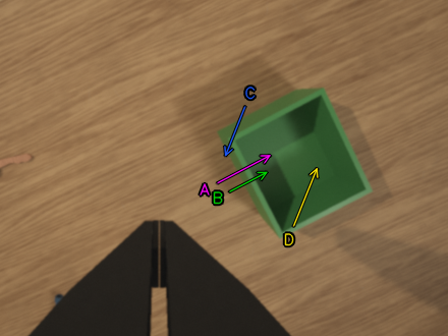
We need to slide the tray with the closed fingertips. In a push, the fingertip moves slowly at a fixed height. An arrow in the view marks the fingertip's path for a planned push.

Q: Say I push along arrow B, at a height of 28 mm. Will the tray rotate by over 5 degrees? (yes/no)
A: no
